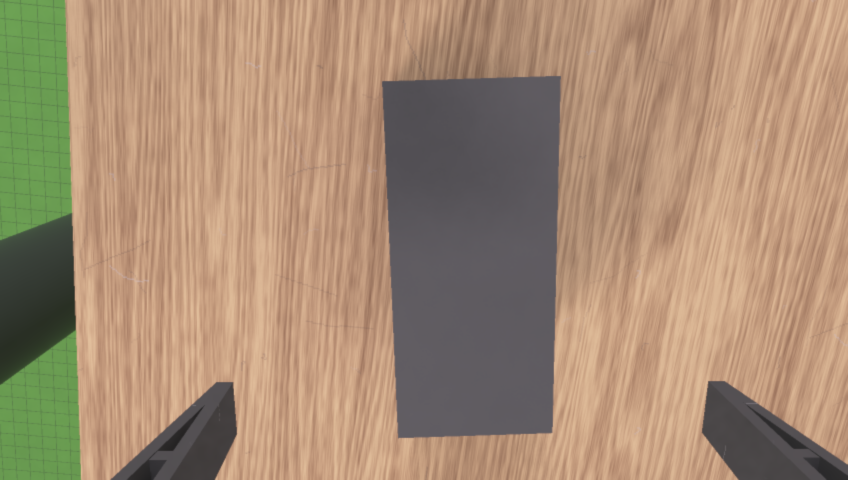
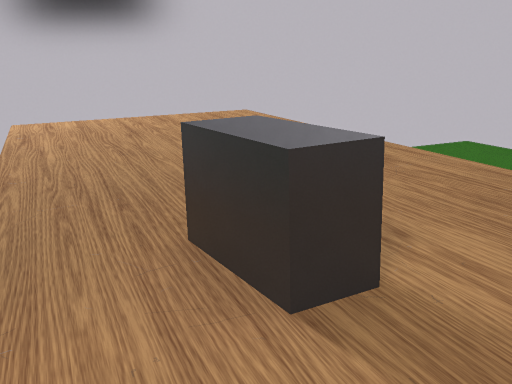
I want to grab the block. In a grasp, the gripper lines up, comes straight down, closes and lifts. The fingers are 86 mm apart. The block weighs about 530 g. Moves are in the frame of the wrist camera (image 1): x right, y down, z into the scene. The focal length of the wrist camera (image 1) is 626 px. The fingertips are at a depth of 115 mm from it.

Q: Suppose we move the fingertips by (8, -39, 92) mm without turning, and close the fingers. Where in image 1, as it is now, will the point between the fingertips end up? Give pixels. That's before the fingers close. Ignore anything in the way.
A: (473, 214)

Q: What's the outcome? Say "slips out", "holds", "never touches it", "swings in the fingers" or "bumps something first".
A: never touches it

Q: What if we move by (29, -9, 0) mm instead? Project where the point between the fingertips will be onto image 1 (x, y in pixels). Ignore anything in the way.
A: (629, 359)

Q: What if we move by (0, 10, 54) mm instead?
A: (456, 390)

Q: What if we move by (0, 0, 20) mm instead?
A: (464, 383)

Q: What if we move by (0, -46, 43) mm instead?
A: (458, 179)

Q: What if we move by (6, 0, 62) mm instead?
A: (474, 348)

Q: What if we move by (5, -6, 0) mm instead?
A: (498, 376)
